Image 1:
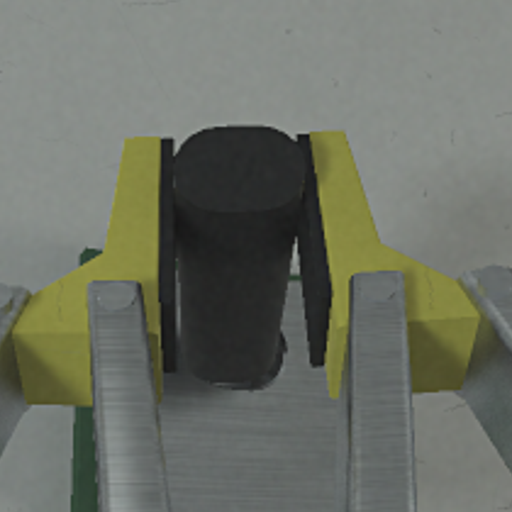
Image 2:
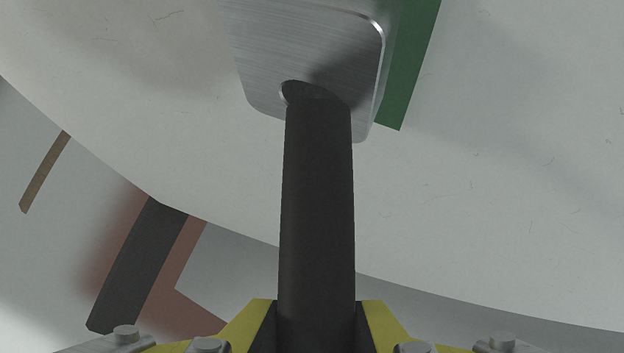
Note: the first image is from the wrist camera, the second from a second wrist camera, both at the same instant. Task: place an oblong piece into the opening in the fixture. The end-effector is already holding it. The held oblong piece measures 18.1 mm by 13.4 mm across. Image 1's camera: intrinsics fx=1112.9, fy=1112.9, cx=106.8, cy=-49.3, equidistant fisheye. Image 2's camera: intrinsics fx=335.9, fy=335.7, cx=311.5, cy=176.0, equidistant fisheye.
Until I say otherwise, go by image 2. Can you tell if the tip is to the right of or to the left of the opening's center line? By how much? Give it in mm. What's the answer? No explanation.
right, 2.7 mm
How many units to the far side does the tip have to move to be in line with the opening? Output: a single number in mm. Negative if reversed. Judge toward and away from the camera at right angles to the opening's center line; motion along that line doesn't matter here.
2.7
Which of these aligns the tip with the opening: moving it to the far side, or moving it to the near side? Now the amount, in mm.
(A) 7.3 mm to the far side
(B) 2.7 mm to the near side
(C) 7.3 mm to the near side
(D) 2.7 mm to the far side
D
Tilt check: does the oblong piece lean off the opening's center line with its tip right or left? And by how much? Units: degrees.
left, 22°
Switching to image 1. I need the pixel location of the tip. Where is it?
(229, 350)
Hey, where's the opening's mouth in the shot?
(237, 348)
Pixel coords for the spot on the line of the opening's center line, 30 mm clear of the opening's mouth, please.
(307, 299)
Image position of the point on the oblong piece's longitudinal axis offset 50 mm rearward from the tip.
(235, 239)
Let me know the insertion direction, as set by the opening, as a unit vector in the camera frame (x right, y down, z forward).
[-0.31, 0.57, 0.76]
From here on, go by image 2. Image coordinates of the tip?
(318, 112)
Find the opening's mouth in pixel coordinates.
(312, 102)
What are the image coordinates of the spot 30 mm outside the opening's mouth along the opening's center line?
(265, 191)
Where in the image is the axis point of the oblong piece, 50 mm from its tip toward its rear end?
(316, 299)
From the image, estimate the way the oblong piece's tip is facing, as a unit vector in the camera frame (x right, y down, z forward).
[0.01, -0.93, 0.37]
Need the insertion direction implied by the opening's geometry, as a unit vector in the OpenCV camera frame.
[0.40, -0.84, 0.37]
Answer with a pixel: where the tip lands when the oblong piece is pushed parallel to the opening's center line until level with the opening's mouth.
(323, 102)
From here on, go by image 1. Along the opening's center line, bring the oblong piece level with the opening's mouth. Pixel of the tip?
(221, 355)
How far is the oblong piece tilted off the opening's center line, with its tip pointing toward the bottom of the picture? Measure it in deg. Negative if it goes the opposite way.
3
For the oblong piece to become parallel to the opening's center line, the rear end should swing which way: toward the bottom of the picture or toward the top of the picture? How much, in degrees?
down, 3°
